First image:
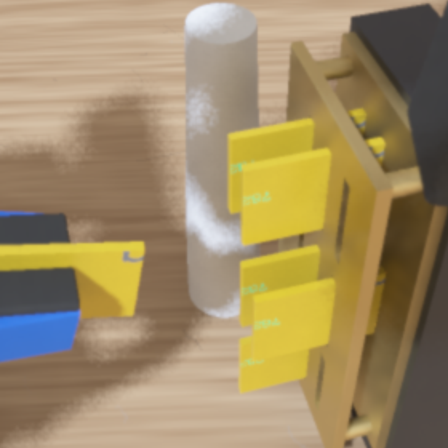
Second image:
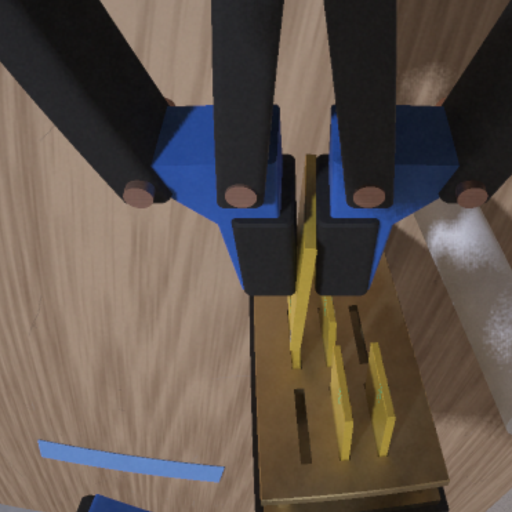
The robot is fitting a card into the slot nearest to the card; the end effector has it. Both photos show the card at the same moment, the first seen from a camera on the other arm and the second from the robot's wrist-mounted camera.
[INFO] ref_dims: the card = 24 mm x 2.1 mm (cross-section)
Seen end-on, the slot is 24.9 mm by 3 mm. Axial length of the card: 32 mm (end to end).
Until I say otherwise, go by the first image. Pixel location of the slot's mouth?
(341, 223)
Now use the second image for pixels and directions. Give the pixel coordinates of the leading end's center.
(295, 303)
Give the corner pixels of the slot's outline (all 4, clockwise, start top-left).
(293, 389), (304, 388), (312, 463), (300, 464)
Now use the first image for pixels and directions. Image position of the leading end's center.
(138, 280)
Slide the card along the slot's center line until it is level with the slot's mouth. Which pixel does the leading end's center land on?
(341, 236)
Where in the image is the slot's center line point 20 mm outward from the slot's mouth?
(252, 242)
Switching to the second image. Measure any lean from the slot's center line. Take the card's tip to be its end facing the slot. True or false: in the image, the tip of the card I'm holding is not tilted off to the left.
False
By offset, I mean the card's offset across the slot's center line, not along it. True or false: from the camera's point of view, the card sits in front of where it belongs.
False
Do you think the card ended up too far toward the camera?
No
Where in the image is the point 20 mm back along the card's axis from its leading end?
(304, 243)
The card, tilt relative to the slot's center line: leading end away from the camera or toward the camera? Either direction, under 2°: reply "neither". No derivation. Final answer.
away
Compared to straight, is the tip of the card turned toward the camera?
No
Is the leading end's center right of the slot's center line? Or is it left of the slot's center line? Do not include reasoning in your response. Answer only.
left
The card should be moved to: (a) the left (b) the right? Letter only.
b
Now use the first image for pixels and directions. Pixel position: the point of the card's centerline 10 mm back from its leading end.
(90, 282)
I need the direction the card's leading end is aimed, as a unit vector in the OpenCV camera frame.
[0.98, 0.00, 0.20]
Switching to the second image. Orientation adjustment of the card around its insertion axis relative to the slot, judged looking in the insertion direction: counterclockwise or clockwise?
counterclockwise
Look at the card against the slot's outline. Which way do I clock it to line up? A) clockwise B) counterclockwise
B
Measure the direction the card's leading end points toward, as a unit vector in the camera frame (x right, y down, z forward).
[-0.10, 0.68, 0.73]
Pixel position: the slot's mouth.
(302, 424)
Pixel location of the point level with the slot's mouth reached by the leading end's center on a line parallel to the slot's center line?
(299, 414)
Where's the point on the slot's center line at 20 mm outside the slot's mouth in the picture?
(301, 383)
